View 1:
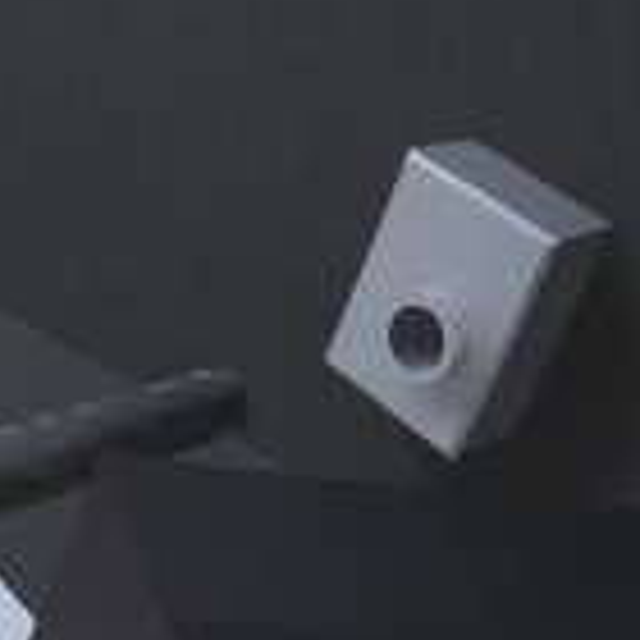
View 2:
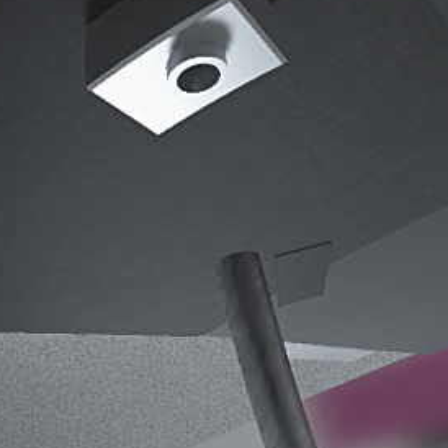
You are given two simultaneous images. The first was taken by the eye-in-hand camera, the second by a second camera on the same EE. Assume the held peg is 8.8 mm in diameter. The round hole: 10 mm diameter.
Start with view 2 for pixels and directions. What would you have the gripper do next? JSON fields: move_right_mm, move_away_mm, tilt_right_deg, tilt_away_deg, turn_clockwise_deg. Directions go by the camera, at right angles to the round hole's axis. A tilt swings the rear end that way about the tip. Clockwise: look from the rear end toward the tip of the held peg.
{"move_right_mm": -0.3, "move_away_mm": -0.4, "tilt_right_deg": 0, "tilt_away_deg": 0, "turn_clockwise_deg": 0}
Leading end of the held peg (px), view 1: (221, 402)
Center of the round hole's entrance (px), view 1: (416, 339)
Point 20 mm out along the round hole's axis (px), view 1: (343, 364)
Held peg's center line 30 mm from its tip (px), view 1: (44, 459)
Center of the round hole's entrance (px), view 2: (198, 78)
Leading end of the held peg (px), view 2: (237, 262)
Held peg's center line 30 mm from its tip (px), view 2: (280, 416)
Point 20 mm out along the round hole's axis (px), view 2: (210, 149)
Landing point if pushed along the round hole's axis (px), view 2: (199, 79)
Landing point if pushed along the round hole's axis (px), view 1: (413, 337)
